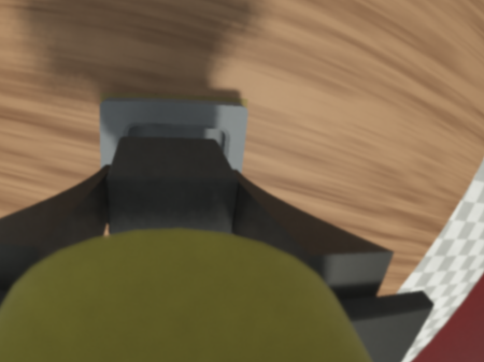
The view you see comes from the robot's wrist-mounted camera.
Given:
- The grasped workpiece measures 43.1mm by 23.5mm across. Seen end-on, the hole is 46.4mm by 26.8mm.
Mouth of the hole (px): [175, 155]
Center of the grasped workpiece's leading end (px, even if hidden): [167, 161]
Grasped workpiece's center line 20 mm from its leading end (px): [169, 180]
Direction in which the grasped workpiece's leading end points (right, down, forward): [-0.04, -0.42, 0.91]
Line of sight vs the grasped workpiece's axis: 21°
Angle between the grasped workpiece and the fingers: 4°
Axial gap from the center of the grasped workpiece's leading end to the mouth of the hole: 10 mm
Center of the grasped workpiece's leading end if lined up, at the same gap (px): [176, 162]
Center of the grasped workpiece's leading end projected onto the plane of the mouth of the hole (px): [167, 154]
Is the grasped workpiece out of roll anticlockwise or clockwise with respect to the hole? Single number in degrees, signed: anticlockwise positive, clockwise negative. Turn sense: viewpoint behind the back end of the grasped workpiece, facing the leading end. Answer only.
0
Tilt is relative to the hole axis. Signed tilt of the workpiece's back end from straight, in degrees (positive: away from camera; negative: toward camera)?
+2°
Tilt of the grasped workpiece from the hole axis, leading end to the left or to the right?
Left
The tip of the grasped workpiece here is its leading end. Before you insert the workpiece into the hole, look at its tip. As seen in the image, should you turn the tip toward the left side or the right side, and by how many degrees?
The right side, 3 degrees
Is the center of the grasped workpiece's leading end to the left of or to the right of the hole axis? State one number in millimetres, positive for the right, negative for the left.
-4
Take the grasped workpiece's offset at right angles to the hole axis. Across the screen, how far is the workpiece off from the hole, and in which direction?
4 mm to the left
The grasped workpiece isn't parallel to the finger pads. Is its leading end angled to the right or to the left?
Left
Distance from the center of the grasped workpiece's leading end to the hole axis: 4 mm
